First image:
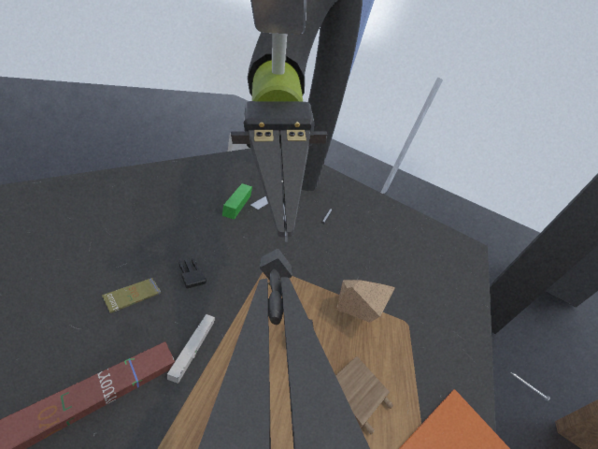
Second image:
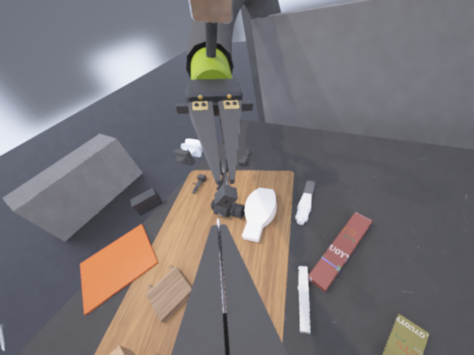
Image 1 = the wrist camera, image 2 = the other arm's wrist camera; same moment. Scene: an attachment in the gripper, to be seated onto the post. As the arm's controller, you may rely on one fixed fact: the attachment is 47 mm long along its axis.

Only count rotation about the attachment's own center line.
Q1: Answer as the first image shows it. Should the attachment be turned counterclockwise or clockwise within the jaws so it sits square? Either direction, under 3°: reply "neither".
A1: Clockwise
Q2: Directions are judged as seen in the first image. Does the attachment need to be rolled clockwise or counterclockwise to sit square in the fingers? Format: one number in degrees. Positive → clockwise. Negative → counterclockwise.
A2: 30.5
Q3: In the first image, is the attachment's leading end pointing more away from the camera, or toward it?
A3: Away
